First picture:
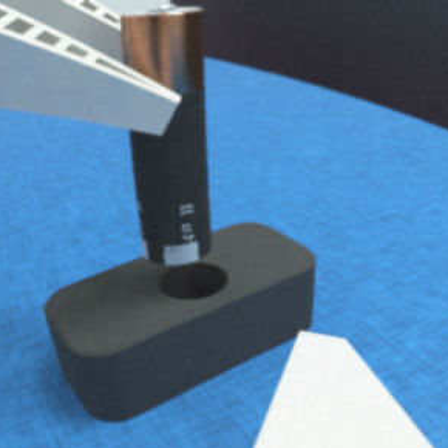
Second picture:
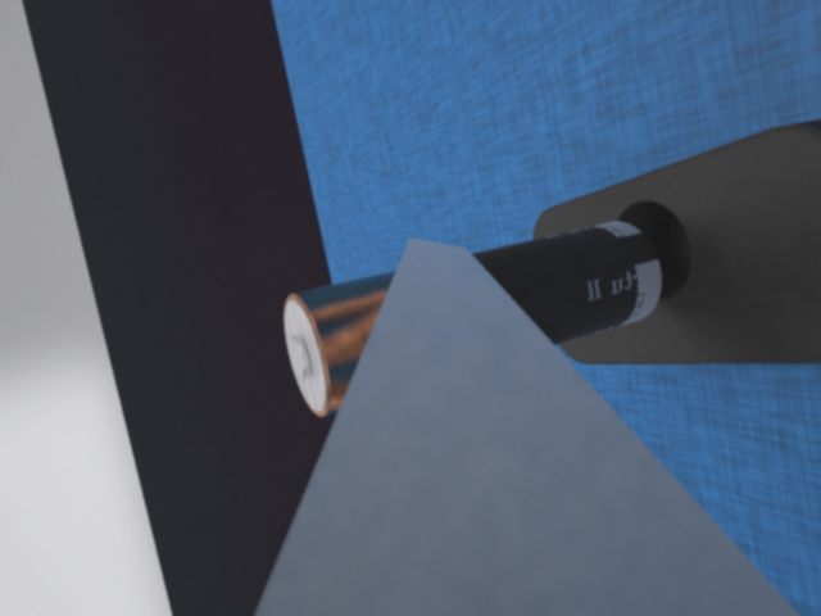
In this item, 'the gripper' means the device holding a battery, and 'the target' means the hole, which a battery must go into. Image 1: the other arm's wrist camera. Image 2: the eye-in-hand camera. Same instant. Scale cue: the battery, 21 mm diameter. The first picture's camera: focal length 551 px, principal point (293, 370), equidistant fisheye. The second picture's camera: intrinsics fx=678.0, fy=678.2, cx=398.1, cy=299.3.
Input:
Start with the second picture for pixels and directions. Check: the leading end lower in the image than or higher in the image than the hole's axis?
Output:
lower
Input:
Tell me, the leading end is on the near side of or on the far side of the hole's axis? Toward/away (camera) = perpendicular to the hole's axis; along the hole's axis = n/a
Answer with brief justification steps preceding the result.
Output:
The second picture: leading end at (623, 271), hole at (649, 251)
The first picture: leading end at (177, 248), hole at (193, 280)
Let g be the gap along the axis, d the offset away from the second picture's camera, and s the offset downward in the second picture
s ≈ 2.7 mm
In the second picture it looks 5.9 mm out along the axis: 0.71 g + 0.7 d - 0.01 s = 5.9
In the first picture it looks -3.8 mm across the axis (right is positive): 0.86 d - 0.52 s = -3.8
Solving: g = 11.1 mm, d = -2.8 mm
So: near side
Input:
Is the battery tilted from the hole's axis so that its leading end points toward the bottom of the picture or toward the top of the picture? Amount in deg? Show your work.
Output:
Leading end at (623, 271)
50 mm back along its center line: (410, 327)
If it were straight, that would be at (410, 327)
The difference has a component of 0.0 px toward the bottom of the picture
At about 5.64 px/mm, that's 0.0 / 5.64 = 0.0 mm
Its tail end leans asin(0.0 / 50) = 0° that way
So: 0°
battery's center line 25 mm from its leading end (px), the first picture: (170, 171)
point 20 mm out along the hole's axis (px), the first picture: (188, 222)
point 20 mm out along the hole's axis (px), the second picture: (577, 269)
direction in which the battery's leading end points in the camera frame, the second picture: [0.89, -0.22, 0.40]
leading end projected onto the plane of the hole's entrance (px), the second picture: (662, 260)
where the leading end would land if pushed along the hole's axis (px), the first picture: (180, 280)
